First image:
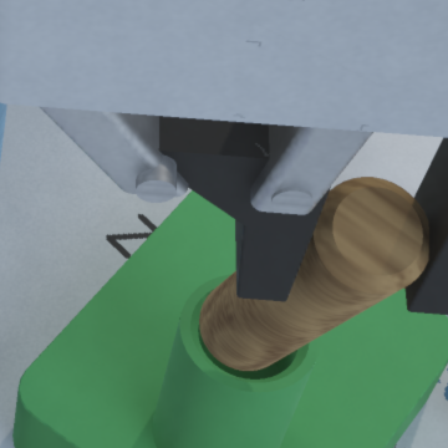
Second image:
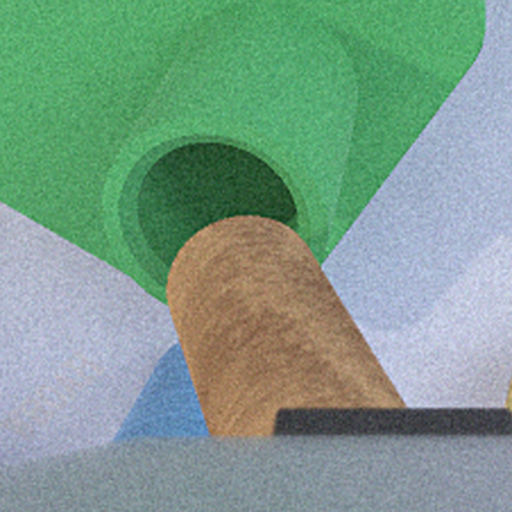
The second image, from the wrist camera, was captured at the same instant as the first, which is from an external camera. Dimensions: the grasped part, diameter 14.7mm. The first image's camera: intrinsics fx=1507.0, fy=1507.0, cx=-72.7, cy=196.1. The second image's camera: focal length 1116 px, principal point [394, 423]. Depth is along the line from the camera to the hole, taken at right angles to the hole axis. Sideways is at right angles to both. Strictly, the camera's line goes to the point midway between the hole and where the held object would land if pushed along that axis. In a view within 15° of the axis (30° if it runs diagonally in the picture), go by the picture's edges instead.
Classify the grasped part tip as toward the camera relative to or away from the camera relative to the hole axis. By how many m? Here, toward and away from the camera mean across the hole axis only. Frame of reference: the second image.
Away, 0.0010 m
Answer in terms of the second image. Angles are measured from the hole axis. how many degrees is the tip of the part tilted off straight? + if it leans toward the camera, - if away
-13°
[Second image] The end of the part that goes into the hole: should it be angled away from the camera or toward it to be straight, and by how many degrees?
Toward the camera, 13°
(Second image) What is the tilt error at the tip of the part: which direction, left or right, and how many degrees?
Left, 17°
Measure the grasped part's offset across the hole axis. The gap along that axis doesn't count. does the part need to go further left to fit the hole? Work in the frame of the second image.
yes
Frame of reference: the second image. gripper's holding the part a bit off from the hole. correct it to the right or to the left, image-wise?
to the left
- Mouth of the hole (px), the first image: [249, 331]
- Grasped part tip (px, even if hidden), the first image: [242, 326]
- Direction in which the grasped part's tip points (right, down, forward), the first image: [-0.07, 0.27, 0.96]
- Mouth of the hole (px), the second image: [215, 225]
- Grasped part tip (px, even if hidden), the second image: [240, 280]
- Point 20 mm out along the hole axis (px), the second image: [172, 335]
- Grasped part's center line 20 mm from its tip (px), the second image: [286, 379]
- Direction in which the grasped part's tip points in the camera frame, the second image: [-0.30, -0.51, 0.80]
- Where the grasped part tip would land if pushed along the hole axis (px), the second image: [251, 248]
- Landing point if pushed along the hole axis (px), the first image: [235, 347]
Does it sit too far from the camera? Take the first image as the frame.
No.
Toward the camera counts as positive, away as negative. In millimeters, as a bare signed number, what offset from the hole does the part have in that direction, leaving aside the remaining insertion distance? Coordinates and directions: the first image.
4.0
